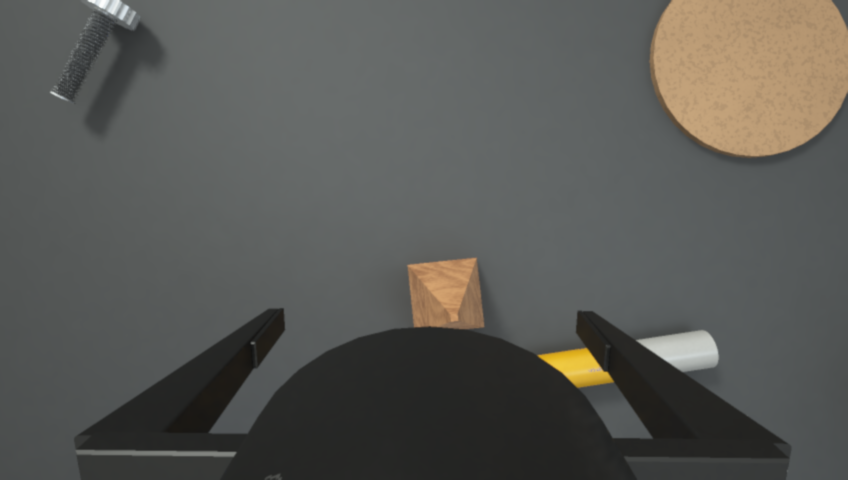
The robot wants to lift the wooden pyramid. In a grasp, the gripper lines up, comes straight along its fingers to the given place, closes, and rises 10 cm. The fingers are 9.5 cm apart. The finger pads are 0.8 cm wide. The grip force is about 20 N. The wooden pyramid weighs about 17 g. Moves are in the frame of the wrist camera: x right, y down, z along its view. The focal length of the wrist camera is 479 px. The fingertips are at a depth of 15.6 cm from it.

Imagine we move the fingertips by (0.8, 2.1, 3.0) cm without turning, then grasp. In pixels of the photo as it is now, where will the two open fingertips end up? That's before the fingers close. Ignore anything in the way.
(328, 359) and (572, 362)

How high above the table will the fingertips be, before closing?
3.5 cm

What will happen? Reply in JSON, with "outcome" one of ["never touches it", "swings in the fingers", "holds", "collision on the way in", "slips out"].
{"outcome": "never touches it"}

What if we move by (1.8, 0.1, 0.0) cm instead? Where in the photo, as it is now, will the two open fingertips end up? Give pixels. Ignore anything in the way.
(339, 321) and (631, 323)

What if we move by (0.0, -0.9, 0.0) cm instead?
(284, 290) and (576, 292)

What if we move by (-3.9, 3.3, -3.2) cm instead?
(99, 464) and (463, 468)

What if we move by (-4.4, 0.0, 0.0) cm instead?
(150, 318) and (441, 321)

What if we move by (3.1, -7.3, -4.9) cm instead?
(358, 29) and (784, 29)

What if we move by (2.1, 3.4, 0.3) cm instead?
(350, 418) and (637, 421)

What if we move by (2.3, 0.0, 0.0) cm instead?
(355, 318) and (647, 321)
